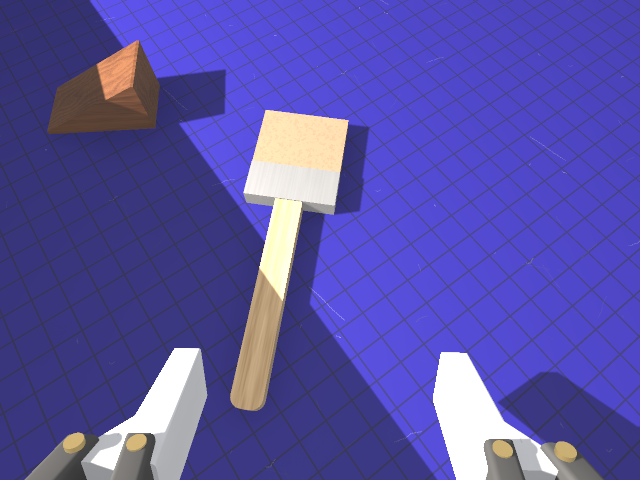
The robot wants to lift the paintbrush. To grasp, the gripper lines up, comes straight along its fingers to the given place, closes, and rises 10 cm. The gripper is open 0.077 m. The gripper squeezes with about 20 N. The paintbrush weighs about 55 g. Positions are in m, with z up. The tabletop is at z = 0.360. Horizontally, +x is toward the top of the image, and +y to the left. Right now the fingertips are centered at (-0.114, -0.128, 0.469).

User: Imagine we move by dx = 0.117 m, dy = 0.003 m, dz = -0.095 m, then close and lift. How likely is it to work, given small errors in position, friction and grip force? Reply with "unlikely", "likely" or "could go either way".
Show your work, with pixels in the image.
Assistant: Open fingertips: (256, 202) and (375, 204)
Their height above the table: 0.013 m
Way in: clear.
The fingers overlap it by 0.011 m from their tips.
Width at the pads: 0.018 m
Once gripped, the pads press on it head-on.
Weight: about 55 g
Center of mass: (288, 206)
The pads can hold that.
Answer: likely

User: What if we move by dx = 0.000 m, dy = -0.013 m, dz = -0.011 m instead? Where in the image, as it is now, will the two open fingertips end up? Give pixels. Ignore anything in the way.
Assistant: (246, 376) and (464, 380)

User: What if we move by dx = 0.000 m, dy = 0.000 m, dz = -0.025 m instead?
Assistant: (220, 380) and (420, 384)

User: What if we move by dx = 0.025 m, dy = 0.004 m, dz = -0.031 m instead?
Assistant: (219, 320) and (402, 323)

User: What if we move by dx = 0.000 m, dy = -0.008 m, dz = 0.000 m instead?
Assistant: (227, 373) and (460, 377)

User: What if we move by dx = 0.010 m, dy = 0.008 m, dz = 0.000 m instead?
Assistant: (182, 342) and (408, 346)

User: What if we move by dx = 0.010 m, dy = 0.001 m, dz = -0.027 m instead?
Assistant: (221, 356) and (414, 359)

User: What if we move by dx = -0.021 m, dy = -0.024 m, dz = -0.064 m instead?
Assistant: (287, 439) and (458, 442)

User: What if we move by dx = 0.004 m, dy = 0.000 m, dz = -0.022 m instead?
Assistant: (219, 370) and (420, 374)
